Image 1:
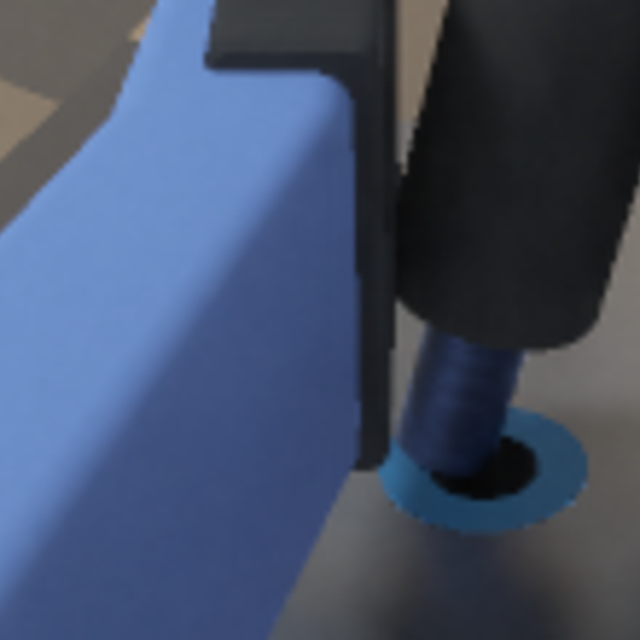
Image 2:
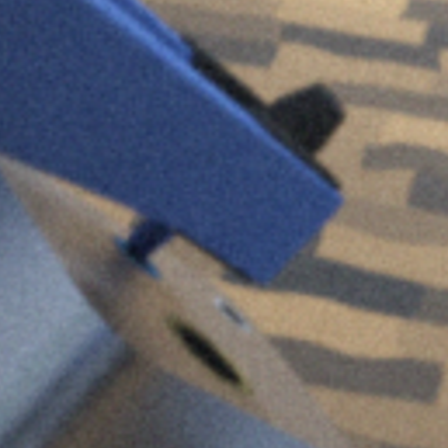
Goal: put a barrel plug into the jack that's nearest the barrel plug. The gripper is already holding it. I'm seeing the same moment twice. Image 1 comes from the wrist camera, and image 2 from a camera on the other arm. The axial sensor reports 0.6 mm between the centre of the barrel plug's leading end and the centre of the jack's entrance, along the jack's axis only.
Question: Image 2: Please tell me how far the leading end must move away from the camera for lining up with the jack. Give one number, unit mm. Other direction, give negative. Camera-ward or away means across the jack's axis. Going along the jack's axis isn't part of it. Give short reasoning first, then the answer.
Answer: Image 2: leading end at (134, 248), jack at (137, 257)
Image 1: leading end at (442, 455), jack at (483, 466)
Let g be the gap along the axis, d the offset away from image 2's camera, and s the offset to the right in image 2
s ≈ -1.4 mm
In image 2 it looks 0.9 mm out along the axis: 0.98 g + 0.2 d = 0.9
In image 1 it looks -2.2 mm across the axis (right is positive): -0.7 d + 0.72 s = -2.2
Solving: g = 0.6 mm, d = 1.7 mm
Final answer: -1.7
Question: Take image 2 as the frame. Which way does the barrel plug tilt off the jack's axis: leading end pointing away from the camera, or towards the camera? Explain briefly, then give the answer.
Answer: If it were straight, the barrel plug would be seen about 79° from end-on
It's seen about 70° from end-on
Its back end leans 79 - 70 = 9° towards the camera, so its leading end points away from the camera
Final answer: away
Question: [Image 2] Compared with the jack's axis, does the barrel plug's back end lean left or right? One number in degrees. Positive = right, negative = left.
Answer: 11
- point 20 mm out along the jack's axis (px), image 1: (478, 143)
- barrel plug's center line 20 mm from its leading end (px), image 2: (223, 181)
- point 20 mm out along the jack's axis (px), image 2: (214, 171)
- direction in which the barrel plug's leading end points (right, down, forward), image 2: [-0.80, 0.55, 0.23]
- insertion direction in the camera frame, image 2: [-0.68, 0.73, 0.11]
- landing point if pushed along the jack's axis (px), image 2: (132, 250)
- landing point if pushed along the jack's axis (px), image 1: (442, 465)
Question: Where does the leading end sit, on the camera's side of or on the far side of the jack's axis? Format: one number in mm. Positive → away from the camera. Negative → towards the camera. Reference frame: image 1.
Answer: 0.2
